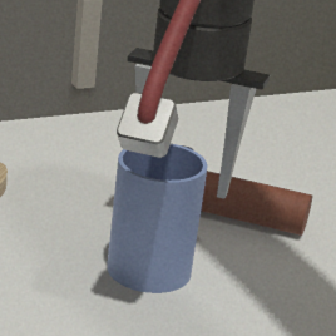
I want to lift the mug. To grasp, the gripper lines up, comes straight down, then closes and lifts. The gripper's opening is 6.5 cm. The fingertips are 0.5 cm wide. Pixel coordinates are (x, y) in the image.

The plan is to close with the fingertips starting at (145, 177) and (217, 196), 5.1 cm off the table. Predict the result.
It's held firmly, and lifts cleanly.
